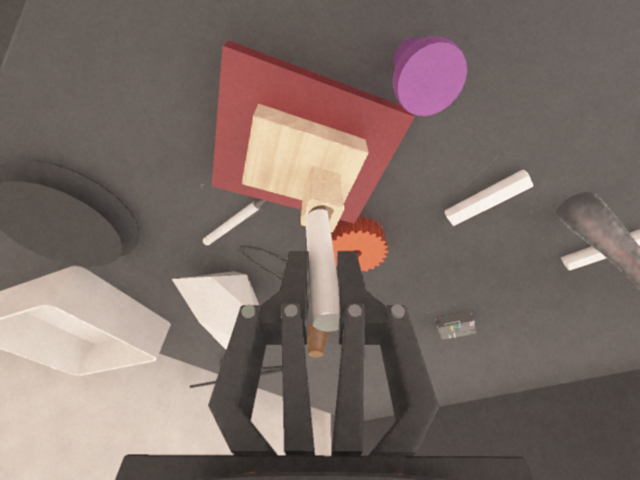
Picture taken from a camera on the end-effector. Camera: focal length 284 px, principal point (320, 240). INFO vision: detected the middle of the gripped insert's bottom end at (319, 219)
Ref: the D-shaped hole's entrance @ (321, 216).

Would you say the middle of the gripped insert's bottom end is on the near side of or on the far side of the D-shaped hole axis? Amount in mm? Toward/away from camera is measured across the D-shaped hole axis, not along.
3.9 mm to the near side
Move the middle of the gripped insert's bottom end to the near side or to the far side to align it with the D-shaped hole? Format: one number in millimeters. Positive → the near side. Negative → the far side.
-3.9
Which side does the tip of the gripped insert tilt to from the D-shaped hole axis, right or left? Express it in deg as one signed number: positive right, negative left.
-5
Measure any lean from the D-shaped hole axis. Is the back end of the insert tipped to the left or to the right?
right
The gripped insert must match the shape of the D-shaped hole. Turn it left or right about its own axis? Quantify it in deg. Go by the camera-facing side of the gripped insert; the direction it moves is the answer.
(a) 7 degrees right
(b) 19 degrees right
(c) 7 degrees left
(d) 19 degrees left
b
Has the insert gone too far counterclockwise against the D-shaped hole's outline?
Yes
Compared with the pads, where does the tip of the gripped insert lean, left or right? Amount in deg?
5 degrees left
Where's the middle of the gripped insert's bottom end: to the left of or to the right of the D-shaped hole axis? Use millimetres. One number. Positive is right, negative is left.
-1.4
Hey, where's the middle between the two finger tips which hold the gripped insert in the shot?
(322, 263)
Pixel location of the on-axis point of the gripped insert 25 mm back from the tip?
(323, 253)
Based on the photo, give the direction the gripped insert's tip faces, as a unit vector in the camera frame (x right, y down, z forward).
[-0.08, -0.70, 0.71]
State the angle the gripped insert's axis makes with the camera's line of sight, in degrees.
41
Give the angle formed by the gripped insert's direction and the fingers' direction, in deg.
5
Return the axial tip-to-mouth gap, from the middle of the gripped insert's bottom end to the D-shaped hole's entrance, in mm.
6.7
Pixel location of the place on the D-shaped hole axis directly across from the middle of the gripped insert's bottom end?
(321, 224)
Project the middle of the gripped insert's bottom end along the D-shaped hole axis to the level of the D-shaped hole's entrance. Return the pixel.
(319, 211)
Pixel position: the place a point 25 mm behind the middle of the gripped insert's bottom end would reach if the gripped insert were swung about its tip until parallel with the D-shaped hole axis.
(319, 254)
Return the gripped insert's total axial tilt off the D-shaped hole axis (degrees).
5
